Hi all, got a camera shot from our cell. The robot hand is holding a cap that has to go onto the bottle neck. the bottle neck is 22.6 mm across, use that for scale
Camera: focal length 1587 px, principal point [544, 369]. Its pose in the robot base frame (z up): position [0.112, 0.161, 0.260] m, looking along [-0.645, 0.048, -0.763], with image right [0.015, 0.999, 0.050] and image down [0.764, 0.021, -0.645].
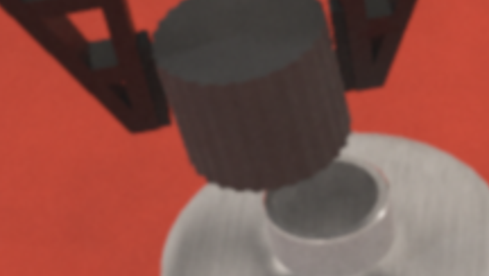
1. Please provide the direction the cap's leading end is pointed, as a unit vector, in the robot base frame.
[0.02, 0.15, -0.99]

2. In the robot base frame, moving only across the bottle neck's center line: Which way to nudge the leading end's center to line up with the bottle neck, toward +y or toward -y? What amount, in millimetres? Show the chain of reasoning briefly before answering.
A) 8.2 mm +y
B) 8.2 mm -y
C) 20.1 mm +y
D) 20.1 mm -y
Move to the right ≈ 7.4 mm, along [-0.22, 0.97, 0.08]
Move further from the camera ≈ -4.7 mm, along [-0.98, -0.21, -0.02]
y: 7.4 × 0.97 + -4.7 × -0.21 = 8.2 mm
Answer: A

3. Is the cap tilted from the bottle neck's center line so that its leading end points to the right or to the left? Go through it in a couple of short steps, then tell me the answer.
Leading end at [270, 136]
20 mm back along its center line: [241, 41]
If it were straight, that would be at [249, 42]
The difference has a component of 7.7 px to the left
At about 6.28 px/mm, that's 7.7 / 6.28 = 1.2 mm
Its rear end leans asin(1.2 / 20) = 3° that way, so its leading end points to the right
Answer: right

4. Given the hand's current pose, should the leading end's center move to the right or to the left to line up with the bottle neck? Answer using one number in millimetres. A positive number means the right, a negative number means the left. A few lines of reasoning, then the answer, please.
Leading end at [270, 136], bottle neck at [326, 196]
Gap along the axis ≈ 11.4 mm
Pushed straight on, it lands at [280, 185]
Its miss has a component of 42.6 px to the left
Scale that way ≈ 5.75 px/mm
Offset = 42.6 / 5.75 = 7.4 mm
Answer: 7.4

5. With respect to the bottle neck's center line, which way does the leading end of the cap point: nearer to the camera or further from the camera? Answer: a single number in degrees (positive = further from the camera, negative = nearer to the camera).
-2

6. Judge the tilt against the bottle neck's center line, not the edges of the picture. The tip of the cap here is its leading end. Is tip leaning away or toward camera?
toward

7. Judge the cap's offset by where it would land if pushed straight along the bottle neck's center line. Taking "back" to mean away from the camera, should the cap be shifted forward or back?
forward

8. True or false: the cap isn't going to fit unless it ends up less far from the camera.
True
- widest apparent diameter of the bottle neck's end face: 124 px
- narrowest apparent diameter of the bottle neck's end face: 84 px
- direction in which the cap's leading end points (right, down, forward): [0.10, 0.66, 0.75]
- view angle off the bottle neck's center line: 47°
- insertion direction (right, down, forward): [0.03, 0.64, 0.76]
